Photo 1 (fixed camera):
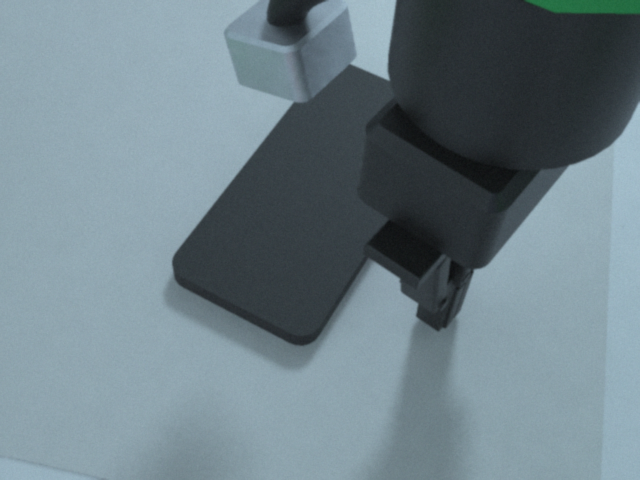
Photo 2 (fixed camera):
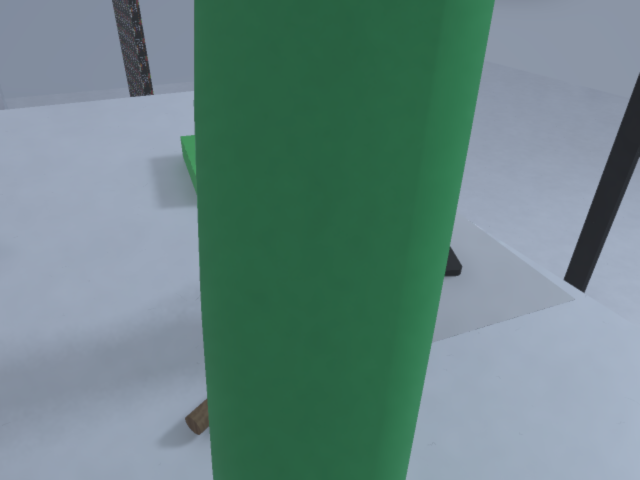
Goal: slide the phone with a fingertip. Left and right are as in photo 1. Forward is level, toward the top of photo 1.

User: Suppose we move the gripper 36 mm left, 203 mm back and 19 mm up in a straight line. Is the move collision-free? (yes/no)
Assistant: yes
